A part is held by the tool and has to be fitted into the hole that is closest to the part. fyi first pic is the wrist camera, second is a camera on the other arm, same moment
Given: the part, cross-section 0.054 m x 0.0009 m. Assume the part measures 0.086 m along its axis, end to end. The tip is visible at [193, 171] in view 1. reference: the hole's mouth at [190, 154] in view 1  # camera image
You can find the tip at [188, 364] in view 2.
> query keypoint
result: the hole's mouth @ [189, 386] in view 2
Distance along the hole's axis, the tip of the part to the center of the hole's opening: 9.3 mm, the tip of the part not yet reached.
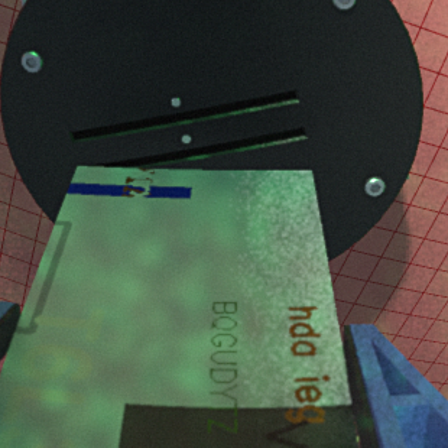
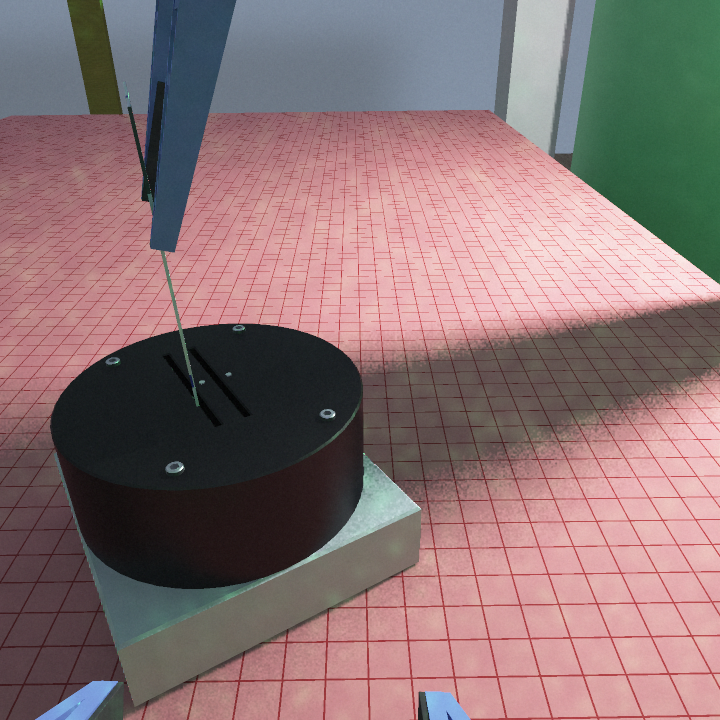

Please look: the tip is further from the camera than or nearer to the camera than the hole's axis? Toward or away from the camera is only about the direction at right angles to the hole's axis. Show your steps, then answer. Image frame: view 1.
View 1: tip at [193, 171], hole at [190, 154]
View 2: tip at [188, 364], hole at [189, 386]
Let g be the gap along the axis, d the offset away from view 1's camera, and s the offset to the right in view 1
s ≈ 1.1 mm
In view 1 it looks 3.7 mm out along the axis: 0.49 g + 0.87 d - 0.01 s = 3.7
In view 2 it looks 7.4 mm out along the axis: 0.86 g + 0.07 d - 0.5 s = 7.4
Solving: g = 9.3 mm, d = -1.0 mm
So: nearer
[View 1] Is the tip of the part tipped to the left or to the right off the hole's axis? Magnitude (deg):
1° left
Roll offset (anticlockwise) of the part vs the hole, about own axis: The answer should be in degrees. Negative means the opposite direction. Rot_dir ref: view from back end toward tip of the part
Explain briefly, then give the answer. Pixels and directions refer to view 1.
Across its tip, its midline runs from [83, 167] to [305, 171]
Matched to the hole, that would run from [89, 187] to [304, 150]
So it's rolled about 13° clockwise
So: -13
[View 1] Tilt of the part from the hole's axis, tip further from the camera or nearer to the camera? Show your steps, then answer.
If it were straight, the part would be seen about 31° from end-on
It's seen about 34° from end-on
Its back end leans 34 - 31 = 3° further from the camera, so its tip points nearer to the camera
So: nearer
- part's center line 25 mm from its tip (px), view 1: [185, 240]
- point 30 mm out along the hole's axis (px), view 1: [179, 226]
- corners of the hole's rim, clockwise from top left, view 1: [84, 168], [301, 129], [303, 137], [87, 175]
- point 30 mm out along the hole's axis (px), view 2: [176, 307]
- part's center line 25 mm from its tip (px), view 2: [173, 297]
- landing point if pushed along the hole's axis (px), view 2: [192, 387]
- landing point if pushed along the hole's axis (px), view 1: [196, 151]
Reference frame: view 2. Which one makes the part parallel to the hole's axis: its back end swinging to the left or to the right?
right
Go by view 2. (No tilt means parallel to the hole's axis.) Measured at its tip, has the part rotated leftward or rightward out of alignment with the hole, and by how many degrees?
Rightward, 3°
